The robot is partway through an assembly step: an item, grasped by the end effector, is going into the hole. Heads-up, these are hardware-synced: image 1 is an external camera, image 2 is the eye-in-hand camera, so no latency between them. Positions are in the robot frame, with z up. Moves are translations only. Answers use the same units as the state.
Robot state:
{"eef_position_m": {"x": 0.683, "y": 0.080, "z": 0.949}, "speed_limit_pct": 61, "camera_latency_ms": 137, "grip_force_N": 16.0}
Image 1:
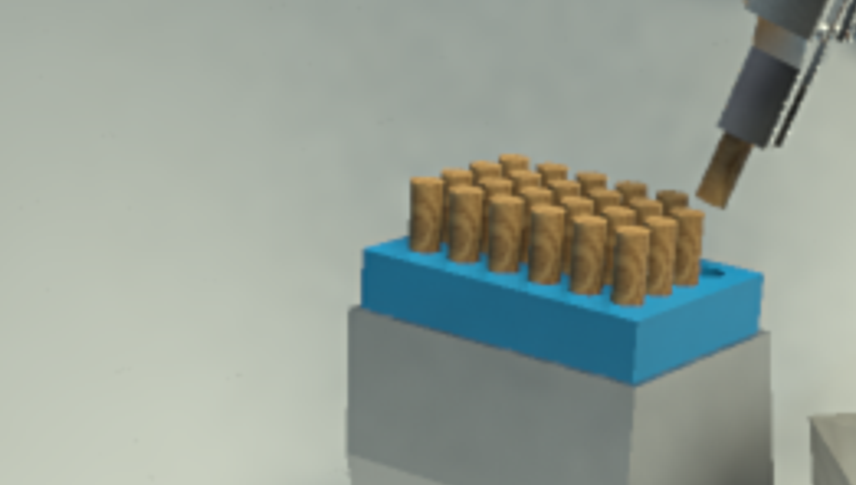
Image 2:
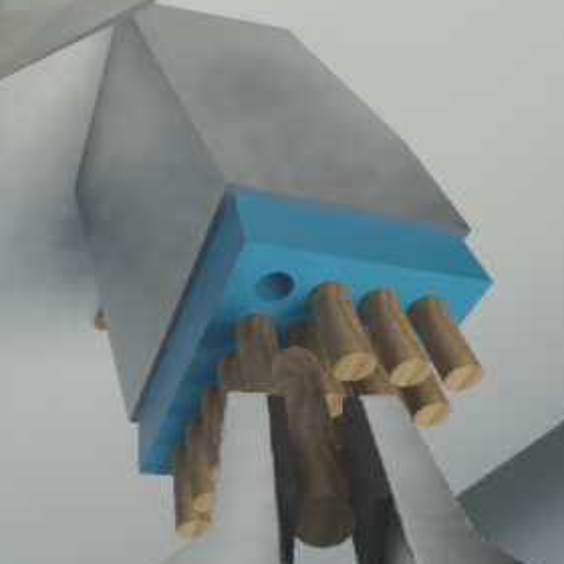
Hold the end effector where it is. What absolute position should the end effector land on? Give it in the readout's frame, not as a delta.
{"x": 0.683, "y": 0.080, "z": 0.949}
